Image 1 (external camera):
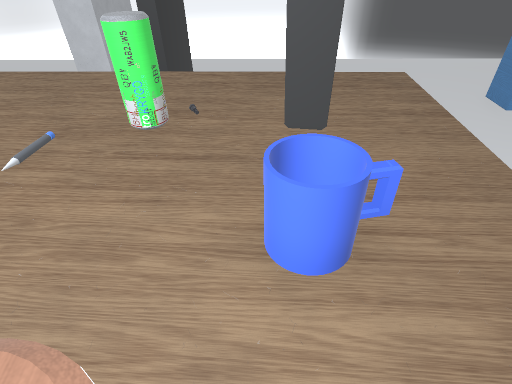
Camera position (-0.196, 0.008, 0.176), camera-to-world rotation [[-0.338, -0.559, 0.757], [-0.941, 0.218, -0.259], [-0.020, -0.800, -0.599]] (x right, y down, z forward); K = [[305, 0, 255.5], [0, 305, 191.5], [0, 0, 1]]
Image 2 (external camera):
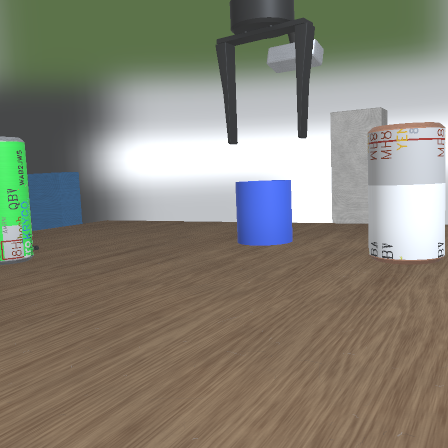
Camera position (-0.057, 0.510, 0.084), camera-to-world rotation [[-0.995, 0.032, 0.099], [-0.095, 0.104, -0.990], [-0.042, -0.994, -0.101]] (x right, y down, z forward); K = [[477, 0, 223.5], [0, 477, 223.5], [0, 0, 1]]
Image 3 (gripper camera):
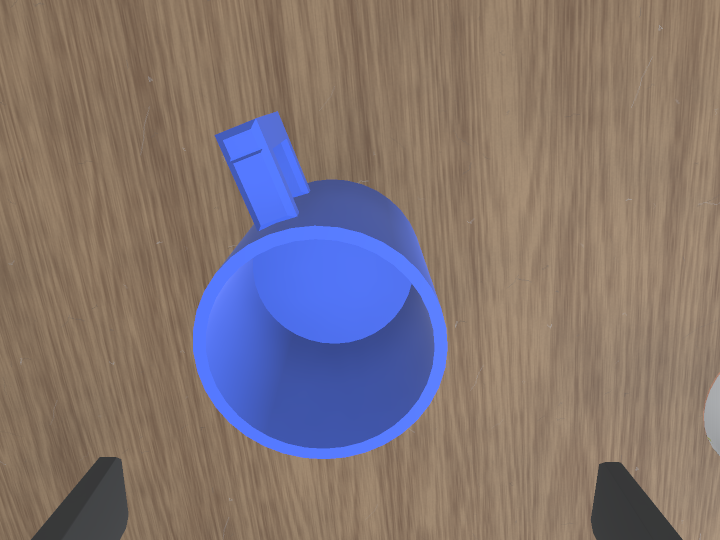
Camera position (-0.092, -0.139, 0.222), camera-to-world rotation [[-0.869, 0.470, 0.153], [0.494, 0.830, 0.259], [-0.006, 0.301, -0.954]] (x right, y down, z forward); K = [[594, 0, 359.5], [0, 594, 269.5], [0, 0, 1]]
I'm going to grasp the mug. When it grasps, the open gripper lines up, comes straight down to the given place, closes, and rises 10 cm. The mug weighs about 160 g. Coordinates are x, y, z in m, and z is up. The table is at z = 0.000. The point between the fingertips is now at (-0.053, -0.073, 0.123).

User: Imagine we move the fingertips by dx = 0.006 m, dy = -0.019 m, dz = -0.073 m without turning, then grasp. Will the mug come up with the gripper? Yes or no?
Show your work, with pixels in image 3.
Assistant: Open fingertips: (165, 296) and (466, 299)
Their height above the table: 0.050 m
Way in: clear.
The fingers overlap it by 0.026 m from their tips.
Width at the pads: 0.067 m
Once gripped, the pads press on it head-on.
Weight: about 160 g
Center of mass: (322, 279), 0.003 m horizontally from the middle of where it's gripped
The pads can hold that.
Answer: Yes

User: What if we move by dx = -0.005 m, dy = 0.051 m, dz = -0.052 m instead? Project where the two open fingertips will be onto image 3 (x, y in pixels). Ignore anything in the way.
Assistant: (304, 494) and (613, 497)

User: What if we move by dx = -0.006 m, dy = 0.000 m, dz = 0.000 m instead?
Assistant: (150, 474) and (623, 479)
